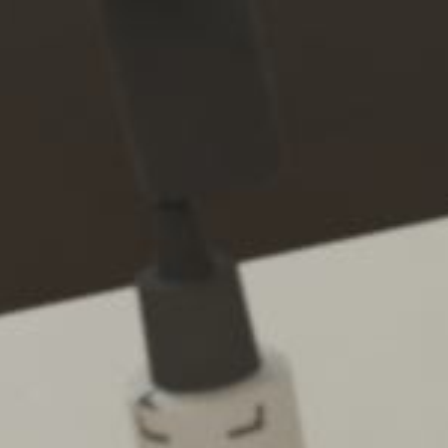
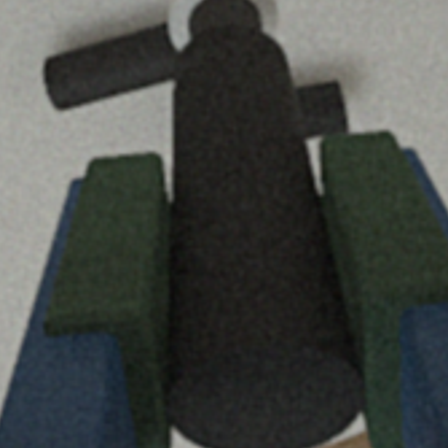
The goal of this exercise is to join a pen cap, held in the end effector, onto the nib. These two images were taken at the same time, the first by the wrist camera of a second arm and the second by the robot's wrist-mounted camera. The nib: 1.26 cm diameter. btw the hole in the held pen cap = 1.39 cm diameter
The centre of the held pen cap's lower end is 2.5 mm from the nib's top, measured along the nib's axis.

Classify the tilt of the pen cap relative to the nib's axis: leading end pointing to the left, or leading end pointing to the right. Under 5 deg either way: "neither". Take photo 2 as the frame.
neither
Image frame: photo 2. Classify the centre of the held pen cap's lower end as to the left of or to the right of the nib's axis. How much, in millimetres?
0.0 mm
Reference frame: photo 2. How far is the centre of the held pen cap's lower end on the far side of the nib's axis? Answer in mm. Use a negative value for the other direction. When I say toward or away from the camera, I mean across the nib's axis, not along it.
-5.3
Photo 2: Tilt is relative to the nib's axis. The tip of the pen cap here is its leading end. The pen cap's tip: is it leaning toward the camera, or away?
toward
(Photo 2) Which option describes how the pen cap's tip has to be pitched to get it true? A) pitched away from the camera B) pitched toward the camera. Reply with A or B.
A
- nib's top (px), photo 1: (172, 203)
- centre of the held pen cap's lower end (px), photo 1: (216, 175)
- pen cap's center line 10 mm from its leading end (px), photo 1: (192, 81)
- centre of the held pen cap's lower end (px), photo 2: (231, 72)
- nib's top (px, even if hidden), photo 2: (234, 93)
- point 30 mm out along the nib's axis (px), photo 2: (257, 270)
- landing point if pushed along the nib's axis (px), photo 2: (229, 61)
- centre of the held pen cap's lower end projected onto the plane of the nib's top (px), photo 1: (220, 198)
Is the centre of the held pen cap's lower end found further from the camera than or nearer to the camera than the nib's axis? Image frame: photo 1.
nearer
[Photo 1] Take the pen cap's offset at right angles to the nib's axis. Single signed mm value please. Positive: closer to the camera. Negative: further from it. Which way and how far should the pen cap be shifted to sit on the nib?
-1.3
